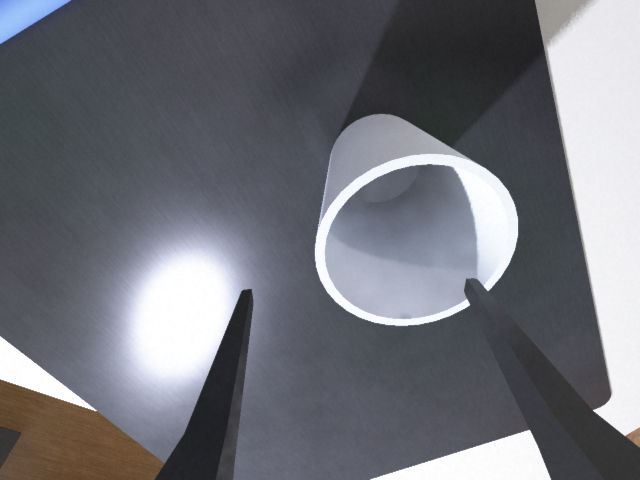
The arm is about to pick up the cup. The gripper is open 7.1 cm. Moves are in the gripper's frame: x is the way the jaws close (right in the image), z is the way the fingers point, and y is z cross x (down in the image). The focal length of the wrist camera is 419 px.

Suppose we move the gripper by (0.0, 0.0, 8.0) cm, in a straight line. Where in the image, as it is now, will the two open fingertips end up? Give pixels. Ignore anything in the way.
(267, 191) and (410, 184)

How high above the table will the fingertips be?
2.6 cm

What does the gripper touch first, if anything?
Nothing

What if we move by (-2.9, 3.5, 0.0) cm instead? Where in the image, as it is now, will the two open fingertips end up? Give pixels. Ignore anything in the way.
(185, 372) and (374, 361)

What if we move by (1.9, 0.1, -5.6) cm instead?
(317, 458) and (633, 440)

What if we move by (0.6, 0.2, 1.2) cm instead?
(273, 277) and (469, 267)

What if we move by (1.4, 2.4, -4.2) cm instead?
(300, 458) and (553, 443)
